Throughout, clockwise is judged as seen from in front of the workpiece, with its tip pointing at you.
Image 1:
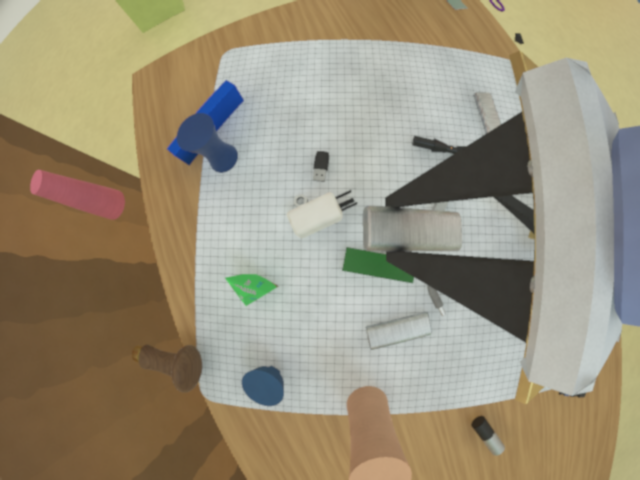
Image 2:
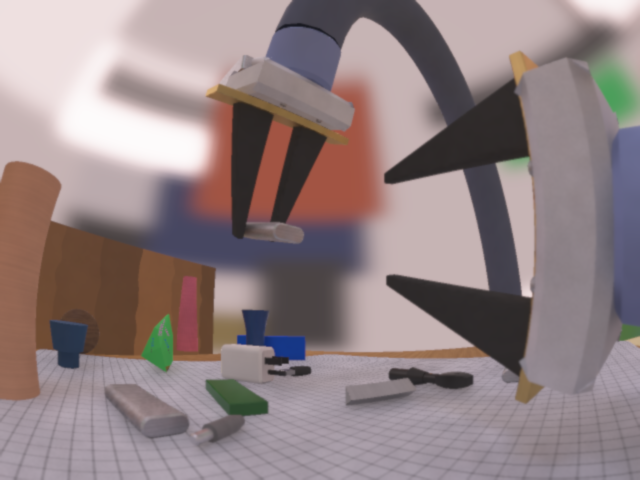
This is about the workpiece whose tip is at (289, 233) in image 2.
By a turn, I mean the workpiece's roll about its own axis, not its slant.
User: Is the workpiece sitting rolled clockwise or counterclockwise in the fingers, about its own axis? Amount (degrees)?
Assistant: Clockwise, 6 degrees
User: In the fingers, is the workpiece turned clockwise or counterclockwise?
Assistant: Clockwise
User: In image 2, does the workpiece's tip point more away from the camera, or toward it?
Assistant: Toward
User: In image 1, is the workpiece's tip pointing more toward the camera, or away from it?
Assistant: Away
